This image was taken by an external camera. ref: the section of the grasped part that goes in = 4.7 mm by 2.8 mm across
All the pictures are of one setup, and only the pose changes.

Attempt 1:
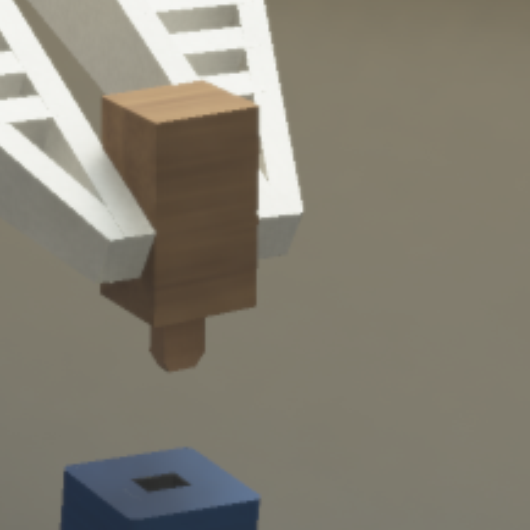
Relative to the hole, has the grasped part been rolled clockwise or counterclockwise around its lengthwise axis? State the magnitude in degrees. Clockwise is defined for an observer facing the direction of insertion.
0°
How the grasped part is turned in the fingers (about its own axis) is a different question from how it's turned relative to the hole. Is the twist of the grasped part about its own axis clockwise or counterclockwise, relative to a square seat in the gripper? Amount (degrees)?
0°
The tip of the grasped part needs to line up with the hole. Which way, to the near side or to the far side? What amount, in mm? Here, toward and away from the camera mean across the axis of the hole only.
Near side, 1.6 mm

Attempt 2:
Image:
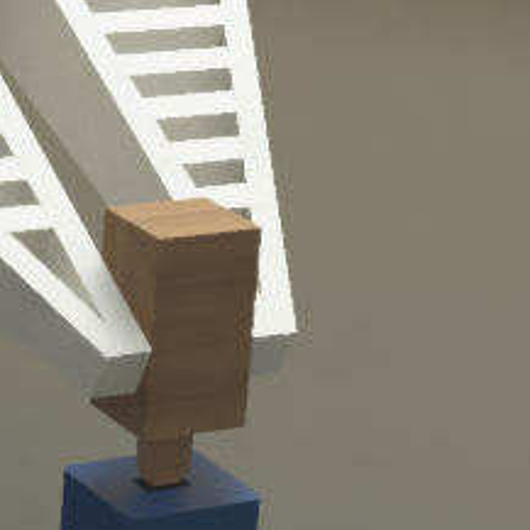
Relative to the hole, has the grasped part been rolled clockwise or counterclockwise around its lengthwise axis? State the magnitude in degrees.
0°
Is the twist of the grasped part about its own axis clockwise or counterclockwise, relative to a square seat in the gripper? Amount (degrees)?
0°
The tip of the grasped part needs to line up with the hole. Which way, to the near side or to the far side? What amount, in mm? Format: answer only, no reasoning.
0.0 mm

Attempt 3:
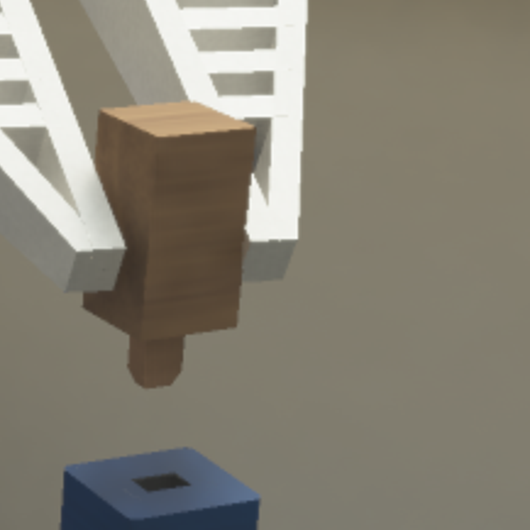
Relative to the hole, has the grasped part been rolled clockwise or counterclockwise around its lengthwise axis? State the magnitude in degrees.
Counterclockwise, 3°
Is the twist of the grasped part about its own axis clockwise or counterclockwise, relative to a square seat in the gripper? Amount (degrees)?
Counterclockwise, 13°
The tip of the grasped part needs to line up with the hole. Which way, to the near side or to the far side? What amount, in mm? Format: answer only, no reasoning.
Near side, 2.4 mm

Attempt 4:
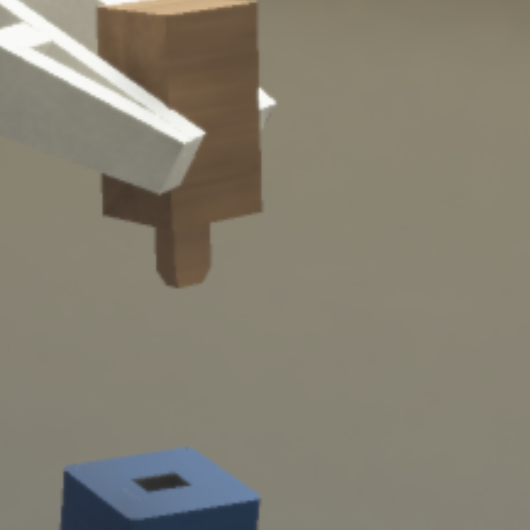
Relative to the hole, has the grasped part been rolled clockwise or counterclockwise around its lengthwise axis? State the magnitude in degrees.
Counterclockwise, 10°
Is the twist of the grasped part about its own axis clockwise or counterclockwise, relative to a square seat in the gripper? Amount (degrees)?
Clockwise, 26°
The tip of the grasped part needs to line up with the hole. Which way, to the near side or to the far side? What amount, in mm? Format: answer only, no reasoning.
Far side, 0.9 mm

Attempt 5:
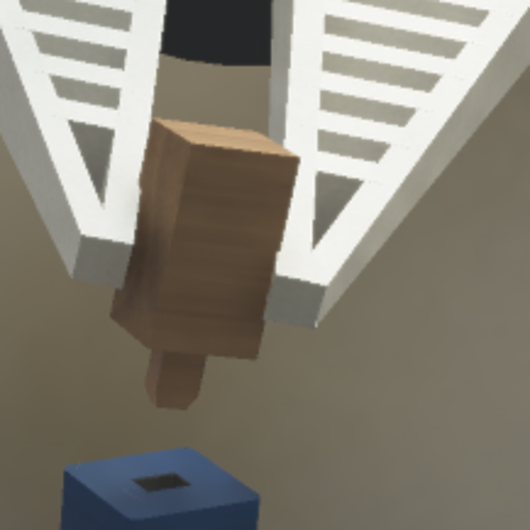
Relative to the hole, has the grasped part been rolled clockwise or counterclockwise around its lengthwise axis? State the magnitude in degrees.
Clockwise, 10°
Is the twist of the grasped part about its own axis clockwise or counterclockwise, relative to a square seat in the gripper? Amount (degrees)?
Counterclockwise, 22°
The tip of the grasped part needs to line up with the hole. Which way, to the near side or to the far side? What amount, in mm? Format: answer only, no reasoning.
Far side, 0.1 mm

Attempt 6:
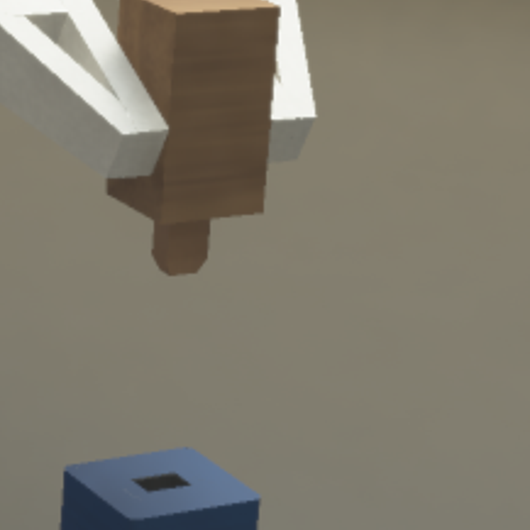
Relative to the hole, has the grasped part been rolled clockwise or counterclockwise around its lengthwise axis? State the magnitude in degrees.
0°
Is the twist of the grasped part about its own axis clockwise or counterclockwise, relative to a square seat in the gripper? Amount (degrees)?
0°
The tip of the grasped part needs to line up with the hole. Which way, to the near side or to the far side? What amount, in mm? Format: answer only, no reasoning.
0.0 mm

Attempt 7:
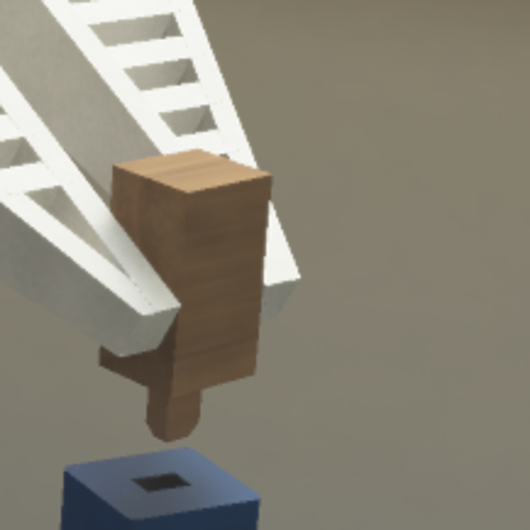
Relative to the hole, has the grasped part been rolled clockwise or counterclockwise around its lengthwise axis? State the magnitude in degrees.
Counterclockwise, 13°
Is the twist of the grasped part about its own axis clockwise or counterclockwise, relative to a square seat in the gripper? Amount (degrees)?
0°
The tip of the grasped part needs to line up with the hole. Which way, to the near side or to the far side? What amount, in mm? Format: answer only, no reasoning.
Far side, 1.0 mm

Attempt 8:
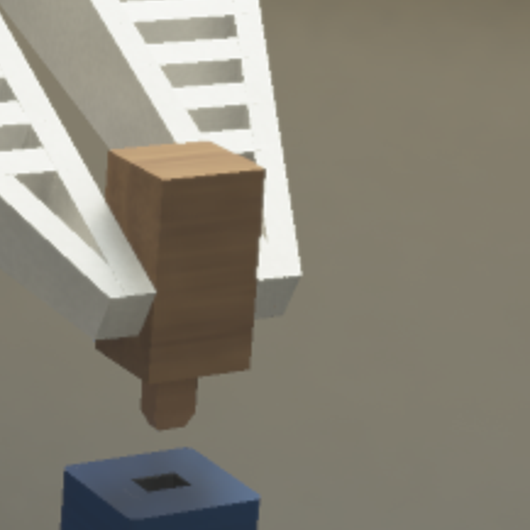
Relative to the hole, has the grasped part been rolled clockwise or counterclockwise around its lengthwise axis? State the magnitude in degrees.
0°
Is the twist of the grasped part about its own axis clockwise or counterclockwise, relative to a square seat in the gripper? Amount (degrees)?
0°
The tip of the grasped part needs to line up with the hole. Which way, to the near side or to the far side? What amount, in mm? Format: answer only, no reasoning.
0.0 mm
